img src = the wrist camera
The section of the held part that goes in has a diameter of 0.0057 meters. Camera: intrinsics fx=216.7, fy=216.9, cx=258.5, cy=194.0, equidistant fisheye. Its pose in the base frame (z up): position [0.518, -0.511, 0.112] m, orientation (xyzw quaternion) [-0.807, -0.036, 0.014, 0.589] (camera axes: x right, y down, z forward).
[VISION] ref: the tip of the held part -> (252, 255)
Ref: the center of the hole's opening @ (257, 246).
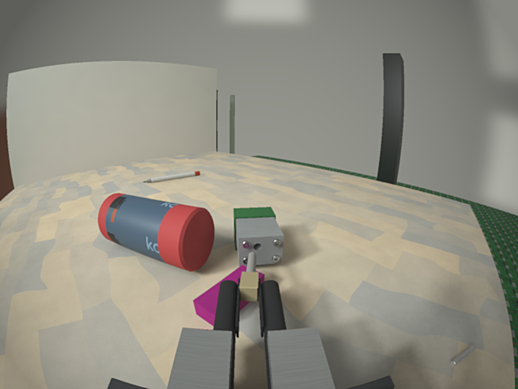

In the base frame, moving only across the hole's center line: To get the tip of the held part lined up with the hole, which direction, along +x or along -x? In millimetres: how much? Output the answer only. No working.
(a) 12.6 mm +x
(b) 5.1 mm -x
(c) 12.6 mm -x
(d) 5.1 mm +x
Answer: d
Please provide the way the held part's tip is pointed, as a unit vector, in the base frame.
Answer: [-0.06, 0.99, -0.12]
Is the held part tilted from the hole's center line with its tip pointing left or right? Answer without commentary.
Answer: Right
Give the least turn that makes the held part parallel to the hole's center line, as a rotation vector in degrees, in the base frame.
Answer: [7, 2, 10]
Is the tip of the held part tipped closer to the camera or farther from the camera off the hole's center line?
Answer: Farther
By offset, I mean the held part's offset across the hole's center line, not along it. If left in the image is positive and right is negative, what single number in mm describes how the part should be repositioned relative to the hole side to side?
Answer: -5.2 mm
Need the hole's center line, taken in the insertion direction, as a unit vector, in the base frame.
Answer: [-0.22, 0.98, 0.00]
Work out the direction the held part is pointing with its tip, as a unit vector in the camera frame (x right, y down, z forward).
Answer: [0.02, -0.19, 0.98]
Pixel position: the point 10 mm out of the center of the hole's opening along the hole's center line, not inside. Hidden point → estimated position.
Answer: (259, 254)
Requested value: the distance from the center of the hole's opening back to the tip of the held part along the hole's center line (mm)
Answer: 10.9
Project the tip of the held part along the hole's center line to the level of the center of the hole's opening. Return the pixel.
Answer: (250, 247)
